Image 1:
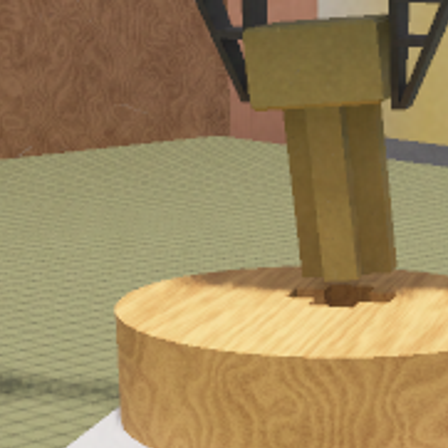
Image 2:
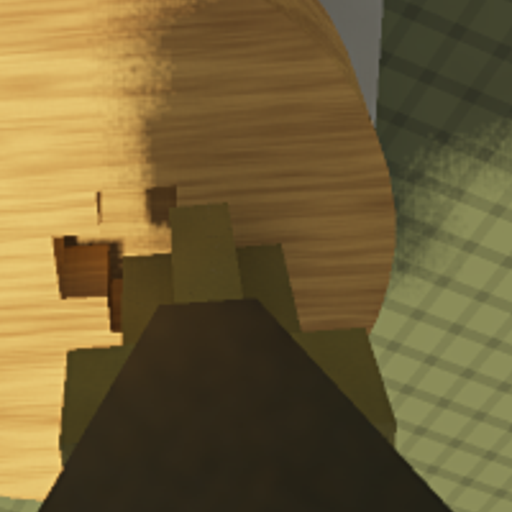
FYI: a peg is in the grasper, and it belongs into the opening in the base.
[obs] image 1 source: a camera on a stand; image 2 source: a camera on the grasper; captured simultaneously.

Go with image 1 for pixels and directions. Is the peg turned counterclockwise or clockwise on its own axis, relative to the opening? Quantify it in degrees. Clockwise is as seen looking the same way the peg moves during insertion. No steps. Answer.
1 deg counterclockwise
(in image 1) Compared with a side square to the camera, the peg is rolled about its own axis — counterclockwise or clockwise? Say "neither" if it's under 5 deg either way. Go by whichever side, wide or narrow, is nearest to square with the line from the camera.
clockwise
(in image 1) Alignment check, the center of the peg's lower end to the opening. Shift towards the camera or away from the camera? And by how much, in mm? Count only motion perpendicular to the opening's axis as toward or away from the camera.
9.6 mm towards
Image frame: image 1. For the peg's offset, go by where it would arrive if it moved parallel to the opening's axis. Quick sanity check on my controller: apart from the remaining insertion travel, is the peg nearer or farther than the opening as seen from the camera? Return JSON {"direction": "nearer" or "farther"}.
{"direction": "farther"}
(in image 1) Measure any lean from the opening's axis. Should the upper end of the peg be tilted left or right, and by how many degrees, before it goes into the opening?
Right, 6 degrees
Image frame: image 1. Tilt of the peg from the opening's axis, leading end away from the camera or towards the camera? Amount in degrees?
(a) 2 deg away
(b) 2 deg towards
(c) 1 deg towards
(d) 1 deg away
b
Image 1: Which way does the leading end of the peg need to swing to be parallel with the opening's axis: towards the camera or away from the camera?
away
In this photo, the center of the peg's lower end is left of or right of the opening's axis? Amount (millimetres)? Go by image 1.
2.2 mm right
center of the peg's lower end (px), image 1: (350, 272)
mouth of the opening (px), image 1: (342, 295)
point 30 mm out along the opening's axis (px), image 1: (341, 184)
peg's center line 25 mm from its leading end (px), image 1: (340, 181)
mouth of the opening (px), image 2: (141, 263)
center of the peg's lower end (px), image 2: (203, 275)
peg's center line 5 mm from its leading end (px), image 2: (204, 290)
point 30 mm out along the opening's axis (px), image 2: (143, 380)
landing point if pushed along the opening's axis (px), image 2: (201, 259)
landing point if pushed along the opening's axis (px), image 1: (350, 288)
